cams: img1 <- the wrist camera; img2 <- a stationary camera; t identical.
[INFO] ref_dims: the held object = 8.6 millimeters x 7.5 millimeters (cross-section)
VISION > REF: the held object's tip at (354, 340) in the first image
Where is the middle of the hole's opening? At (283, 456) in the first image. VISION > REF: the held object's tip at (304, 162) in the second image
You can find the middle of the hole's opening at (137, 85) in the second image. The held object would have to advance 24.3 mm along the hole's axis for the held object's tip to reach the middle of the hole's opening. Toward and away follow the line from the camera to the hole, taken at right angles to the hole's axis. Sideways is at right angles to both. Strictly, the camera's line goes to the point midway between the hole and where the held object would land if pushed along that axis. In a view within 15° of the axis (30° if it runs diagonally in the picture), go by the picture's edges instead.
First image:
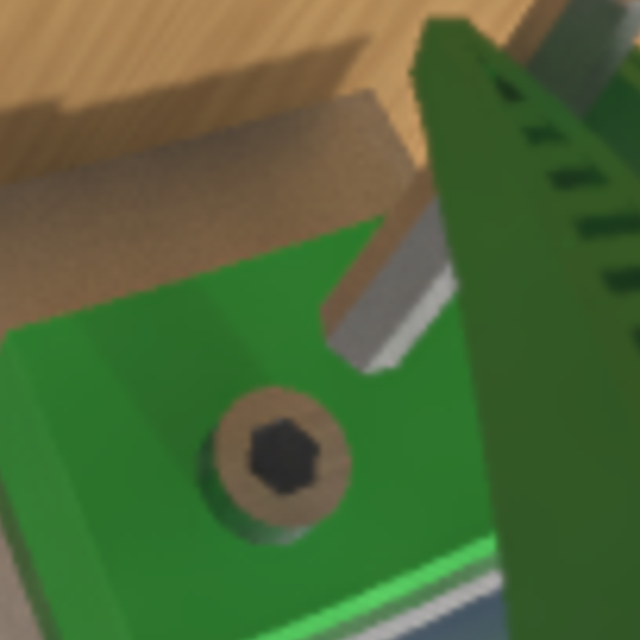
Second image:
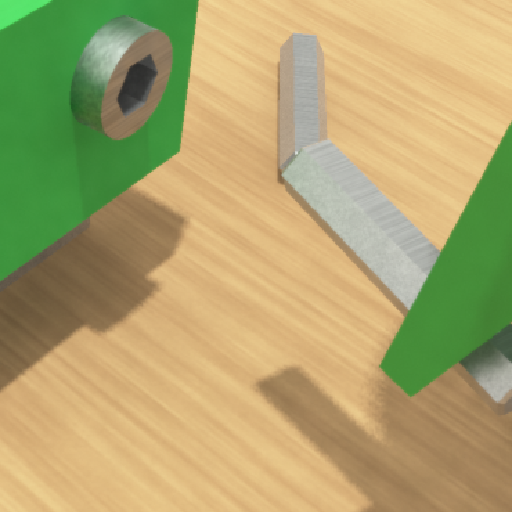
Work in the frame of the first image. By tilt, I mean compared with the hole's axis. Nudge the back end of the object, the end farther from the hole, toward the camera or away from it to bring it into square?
Toward the camera
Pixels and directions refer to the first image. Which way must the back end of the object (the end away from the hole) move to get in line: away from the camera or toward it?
Toward it
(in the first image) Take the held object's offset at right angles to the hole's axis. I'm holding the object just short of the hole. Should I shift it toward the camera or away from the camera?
I should shift it away from the camera.
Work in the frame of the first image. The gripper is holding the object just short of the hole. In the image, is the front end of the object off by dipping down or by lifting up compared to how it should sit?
down
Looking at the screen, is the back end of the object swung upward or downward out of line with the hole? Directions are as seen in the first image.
upward
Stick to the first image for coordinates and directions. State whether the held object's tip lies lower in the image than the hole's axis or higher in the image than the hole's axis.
Higher
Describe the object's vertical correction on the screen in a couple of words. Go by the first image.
Move it down
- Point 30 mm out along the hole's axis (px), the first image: (418, 317)
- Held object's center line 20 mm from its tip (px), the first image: (479, 174)
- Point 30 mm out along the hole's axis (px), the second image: (332, 180)
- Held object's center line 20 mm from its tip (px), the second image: (408, 270)
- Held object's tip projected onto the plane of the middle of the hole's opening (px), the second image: (150, 87)
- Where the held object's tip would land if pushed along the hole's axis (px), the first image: (251, 450)
